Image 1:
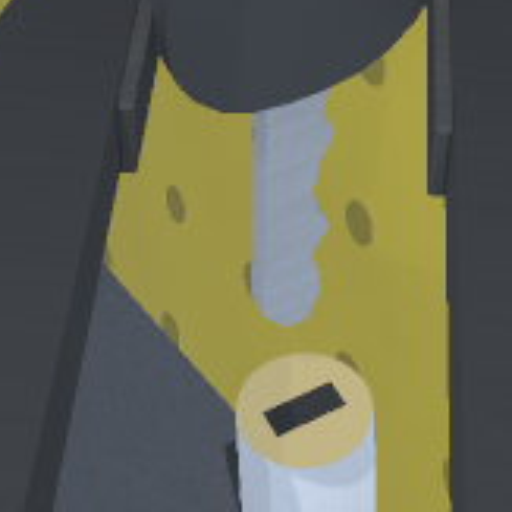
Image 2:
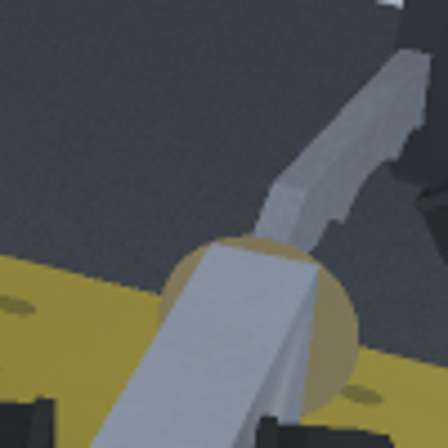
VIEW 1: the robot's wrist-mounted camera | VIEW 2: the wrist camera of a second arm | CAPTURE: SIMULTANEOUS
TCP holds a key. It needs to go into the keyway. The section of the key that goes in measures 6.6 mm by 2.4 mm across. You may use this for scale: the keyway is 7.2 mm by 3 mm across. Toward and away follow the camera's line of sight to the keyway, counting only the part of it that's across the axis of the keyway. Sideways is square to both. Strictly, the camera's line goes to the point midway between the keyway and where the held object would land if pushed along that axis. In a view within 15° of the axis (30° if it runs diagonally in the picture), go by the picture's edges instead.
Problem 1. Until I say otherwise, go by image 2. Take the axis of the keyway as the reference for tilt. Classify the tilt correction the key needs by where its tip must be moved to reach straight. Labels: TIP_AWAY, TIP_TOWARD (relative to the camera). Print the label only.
TIP_TOWARD

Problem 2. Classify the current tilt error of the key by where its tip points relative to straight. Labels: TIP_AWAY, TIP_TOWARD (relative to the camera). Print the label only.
TIP_AWAY

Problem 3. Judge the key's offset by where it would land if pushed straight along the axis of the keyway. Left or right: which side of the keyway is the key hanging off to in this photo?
left

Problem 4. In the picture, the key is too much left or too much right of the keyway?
Too much left

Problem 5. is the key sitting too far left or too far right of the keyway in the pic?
too far left

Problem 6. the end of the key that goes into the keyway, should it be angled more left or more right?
right
